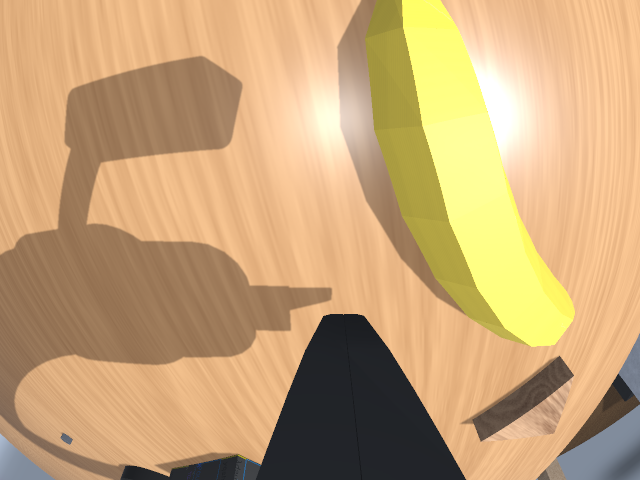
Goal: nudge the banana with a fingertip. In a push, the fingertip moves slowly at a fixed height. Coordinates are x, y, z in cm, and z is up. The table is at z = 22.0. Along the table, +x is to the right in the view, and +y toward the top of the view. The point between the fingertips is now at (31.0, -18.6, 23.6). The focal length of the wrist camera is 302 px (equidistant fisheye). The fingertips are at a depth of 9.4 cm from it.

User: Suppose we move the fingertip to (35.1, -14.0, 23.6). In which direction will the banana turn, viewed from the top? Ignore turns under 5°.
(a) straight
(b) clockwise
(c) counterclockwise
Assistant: b

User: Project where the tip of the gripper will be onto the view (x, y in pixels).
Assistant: (491, 181)
